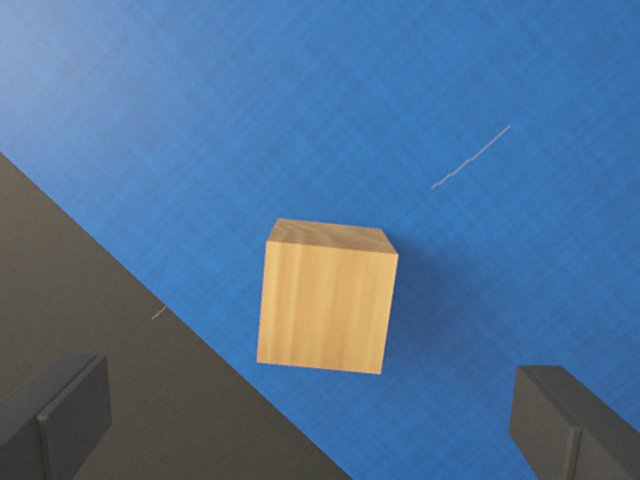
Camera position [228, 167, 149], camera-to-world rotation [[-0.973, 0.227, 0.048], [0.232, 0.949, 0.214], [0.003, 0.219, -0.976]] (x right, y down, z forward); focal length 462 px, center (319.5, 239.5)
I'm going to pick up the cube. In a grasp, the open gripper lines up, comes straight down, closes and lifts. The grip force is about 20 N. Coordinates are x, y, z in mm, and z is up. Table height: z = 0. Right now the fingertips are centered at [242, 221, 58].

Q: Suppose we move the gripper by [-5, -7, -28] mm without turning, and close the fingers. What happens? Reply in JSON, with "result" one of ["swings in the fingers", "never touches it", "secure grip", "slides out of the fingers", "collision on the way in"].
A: {"result": "secure grip"}
